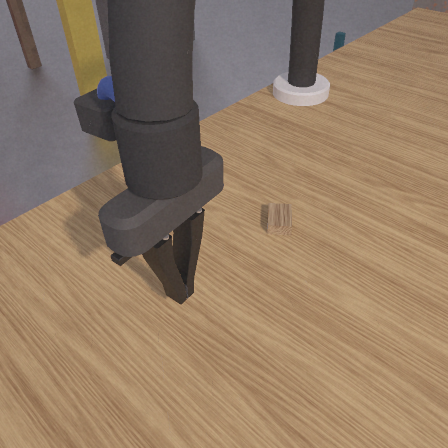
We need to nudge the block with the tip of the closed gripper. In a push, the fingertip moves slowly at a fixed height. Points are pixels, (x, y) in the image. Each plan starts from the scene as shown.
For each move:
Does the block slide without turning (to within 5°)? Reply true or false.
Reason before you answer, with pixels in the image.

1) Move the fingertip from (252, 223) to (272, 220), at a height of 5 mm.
Center of mass: (279, 218)
Looking along the push, its line passes 1 mm left of the center of mass.
That leaves almost no lever to turn it.
Answer: true

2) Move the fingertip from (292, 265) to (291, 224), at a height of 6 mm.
Center of mass: (279, 218)
Looking along the push, its line passes 12 mm right of the center of mass.
Pushing on the right turns it counterclockwise.
Answer: false

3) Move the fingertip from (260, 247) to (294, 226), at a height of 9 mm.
Center of mass: (279, 218)
Looking along the push, its line passes 20 mm right of the center of mass.
Pushing on the right turns it counterclockwise.
Answer: false

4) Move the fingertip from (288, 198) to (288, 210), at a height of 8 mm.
Center of mass: (279, 218)
Looking along the push, its line passes 9 mm left of the center of mass.
Pushing on the left turns it clockwise.
Answer: false

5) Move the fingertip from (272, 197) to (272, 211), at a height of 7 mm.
Center of mass: (279, 218)
Looking along the push, its line passes 8 mm right of the center of mass.
Pushing on the right turns it counterclockwise.
Answer: false
